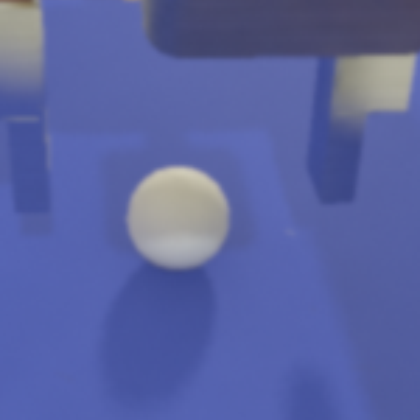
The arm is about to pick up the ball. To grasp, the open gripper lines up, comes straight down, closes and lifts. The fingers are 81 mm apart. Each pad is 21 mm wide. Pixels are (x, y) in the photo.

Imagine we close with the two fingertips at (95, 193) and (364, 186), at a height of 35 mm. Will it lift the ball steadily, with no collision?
No
